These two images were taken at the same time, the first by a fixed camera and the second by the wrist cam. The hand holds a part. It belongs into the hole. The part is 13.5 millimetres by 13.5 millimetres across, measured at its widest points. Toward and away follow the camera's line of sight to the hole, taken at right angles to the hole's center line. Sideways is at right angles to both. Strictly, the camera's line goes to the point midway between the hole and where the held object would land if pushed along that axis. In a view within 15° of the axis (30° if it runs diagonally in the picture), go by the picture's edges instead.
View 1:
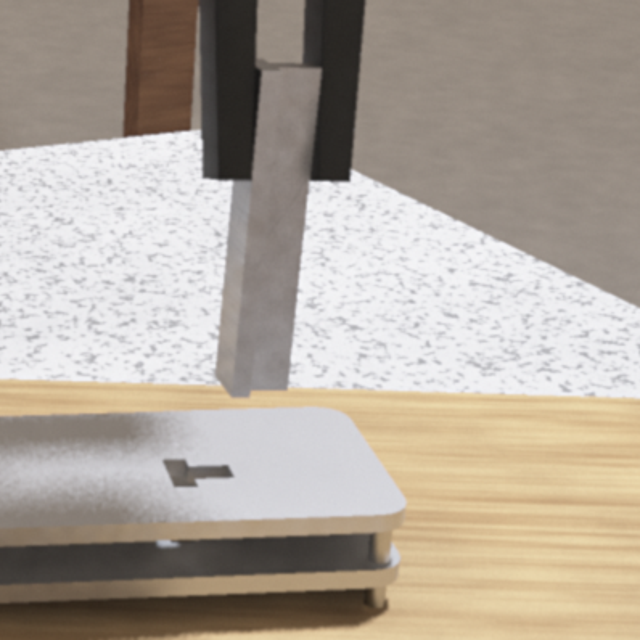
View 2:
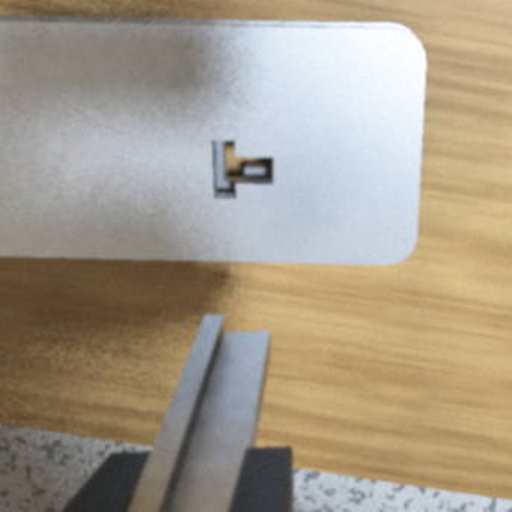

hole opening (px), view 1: (199, 472)
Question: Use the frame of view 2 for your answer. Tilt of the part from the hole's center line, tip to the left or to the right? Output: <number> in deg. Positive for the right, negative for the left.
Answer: -1
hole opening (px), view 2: (243, 170)
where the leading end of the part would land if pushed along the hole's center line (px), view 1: (243, 527)
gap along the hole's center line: 34 mm
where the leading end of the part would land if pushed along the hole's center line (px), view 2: (259, 275)
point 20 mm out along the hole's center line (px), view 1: (204, 393)
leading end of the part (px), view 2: (238, 343)
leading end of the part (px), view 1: (253, 386)
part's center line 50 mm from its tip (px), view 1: (276, 156)
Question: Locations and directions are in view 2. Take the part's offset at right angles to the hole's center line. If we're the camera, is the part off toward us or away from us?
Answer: away from us
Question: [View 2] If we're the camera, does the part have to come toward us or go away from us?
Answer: toward us
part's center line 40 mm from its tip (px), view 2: (207, 462)
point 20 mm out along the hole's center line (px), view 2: (229, 196)
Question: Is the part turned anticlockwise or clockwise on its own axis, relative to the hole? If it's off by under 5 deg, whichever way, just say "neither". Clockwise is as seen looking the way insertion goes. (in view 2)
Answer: neither
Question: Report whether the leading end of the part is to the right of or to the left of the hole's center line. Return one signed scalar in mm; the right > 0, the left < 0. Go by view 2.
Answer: 14
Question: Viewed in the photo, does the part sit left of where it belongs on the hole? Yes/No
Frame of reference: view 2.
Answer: No
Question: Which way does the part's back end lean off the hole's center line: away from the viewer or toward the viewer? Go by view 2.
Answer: toward
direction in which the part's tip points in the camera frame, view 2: [-0.02, -0.21, 0.98]
